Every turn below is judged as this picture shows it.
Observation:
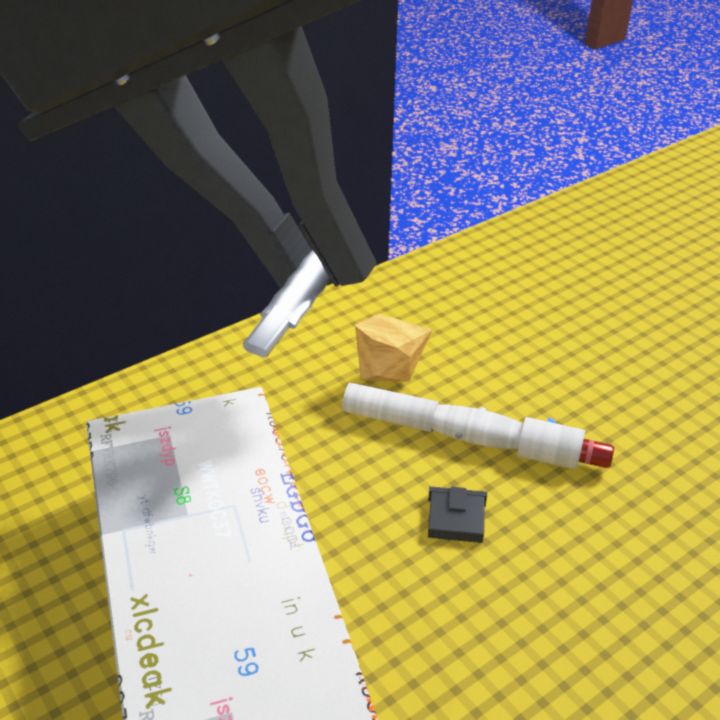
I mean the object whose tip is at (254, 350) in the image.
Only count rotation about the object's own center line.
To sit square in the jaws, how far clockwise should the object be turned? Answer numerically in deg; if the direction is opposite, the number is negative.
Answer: -32
